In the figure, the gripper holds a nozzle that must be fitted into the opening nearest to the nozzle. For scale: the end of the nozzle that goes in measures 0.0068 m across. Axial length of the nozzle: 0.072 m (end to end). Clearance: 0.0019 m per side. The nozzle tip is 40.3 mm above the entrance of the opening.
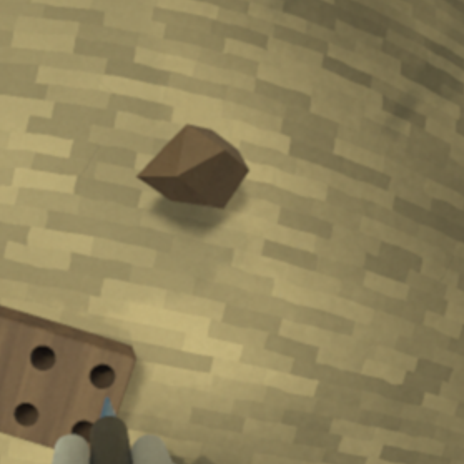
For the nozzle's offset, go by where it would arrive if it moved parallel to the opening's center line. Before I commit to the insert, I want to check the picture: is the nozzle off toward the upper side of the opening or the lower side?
It's off toward the upper side in the picture.

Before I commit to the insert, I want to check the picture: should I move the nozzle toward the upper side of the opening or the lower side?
Move it toward the lower side in the picture.

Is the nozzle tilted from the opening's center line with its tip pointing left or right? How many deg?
left, 0.3°

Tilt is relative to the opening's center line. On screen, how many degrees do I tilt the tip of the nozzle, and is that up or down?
2.0°, down

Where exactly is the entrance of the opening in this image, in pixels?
x=102, y=376

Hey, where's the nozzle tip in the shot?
x=107, y=399

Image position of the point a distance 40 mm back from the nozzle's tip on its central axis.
x=110, y=450

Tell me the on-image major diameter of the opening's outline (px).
27 px

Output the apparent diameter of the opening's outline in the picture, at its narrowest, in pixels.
26 px

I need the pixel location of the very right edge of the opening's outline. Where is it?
x=115, y=376

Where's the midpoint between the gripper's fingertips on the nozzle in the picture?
x=110, y=455

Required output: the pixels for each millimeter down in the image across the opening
2.4

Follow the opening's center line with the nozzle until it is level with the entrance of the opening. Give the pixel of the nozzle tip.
x=105, y=370

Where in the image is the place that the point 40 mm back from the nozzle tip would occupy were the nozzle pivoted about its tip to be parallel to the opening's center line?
x=109, y=445
